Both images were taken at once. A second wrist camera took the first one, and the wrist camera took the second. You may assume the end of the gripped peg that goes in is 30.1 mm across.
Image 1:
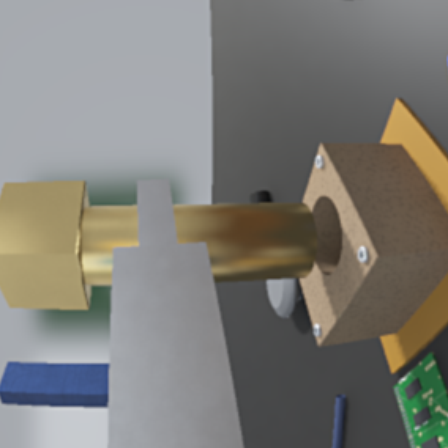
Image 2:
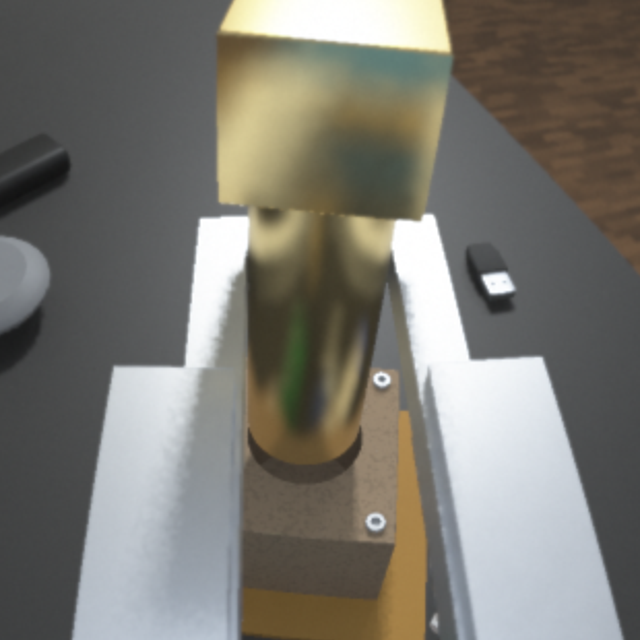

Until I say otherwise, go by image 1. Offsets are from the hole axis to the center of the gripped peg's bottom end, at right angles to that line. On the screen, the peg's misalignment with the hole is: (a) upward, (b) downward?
(b) downward
